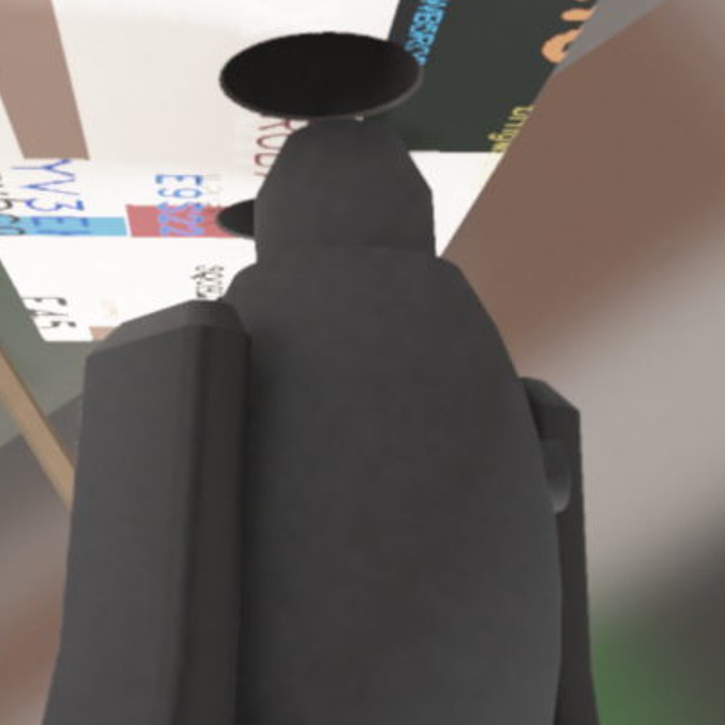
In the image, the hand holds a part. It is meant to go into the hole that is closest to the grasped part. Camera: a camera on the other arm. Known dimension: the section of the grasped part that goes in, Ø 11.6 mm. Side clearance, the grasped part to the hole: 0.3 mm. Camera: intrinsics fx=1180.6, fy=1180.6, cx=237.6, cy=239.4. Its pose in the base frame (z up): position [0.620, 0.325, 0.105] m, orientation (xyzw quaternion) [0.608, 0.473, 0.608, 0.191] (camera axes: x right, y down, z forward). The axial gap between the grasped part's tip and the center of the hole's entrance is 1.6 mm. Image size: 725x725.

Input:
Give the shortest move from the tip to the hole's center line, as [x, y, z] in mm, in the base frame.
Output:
[-5.5, -2.4, -1.4]
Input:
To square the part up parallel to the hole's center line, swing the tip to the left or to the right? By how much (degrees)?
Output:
0°
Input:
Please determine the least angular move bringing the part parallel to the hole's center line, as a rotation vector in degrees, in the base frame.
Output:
[0, 0, 0]
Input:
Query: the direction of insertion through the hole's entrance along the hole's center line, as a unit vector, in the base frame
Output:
[-0.04, 0.56, -0.83]
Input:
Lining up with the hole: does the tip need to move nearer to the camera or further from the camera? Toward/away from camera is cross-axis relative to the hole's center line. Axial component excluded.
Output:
nearer
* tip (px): [341, 142]
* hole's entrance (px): [320, 80]
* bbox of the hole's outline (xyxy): [223, 33, 419, 120]
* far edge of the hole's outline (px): [322, 120]
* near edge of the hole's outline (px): [318, 33]
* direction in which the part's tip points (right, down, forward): [0.00, -0.95, 0.31]
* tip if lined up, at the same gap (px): [321, 103]
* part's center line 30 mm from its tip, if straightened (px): [354, 620]
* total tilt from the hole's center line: 0°
